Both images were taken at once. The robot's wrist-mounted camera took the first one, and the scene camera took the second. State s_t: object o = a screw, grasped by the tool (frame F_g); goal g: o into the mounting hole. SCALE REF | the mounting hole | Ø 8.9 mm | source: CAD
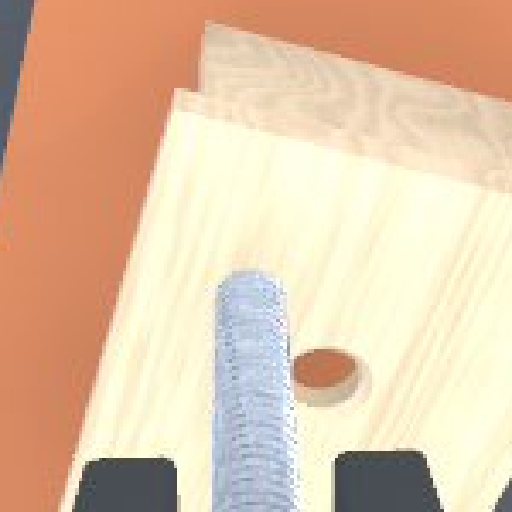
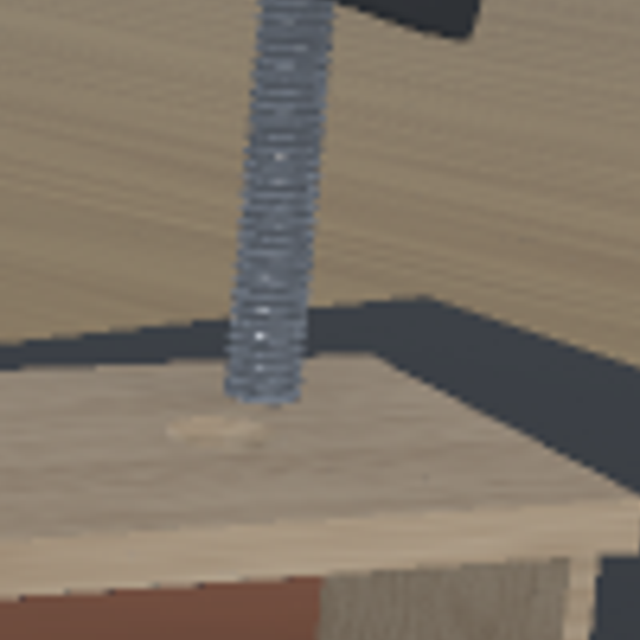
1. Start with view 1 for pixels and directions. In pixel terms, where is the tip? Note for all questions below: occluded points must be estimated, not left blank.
[250, 297]
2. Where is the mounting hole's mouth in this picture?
[323, 386]
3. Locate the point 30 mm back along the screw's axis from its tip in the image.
[255, 490]
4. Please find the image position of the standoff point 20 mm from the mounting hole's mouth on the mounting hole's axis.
[336, 509]
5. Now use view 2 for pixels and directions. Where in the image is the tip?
[261, 395]
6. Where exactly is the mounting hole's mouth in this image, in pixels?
[225, 433]
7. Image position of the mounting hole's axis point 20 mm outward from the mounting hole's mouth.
[243, 227]
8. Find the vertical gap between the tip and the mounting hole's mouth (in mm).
0.2 mm
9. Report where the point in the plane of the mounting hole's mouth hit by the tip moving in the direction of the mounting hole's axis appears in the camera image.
[261, 396]
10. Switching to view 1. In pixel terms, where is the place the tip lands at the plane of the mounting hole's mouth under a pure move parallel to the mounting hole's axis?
[250, 297]
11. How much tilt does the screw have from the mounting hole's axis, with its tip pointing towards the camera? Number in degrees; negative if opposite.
0
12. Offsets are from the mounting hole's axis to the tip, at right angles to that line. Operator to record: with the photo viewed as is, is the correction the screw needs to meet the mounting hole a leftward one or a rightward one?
Rightward
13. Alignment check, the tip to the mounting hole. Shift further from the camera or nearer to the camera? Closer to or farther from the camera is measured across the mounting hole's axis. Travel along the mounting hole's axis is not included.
Further
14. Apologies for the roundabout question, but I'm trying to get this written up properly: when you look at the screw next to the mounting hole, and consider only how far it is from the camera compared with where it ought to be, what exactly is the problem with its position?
It's too close to the camera
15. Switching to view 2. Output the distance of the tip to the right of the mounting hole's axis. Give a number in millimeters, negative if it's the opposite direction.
3.2
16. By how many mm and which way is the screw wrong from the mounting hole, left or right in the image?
3.2 mm right
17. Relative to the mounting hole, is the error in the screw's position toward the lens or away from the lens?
Away from the lens
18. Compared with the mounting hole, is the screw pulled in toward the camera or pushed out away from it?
Pushed out
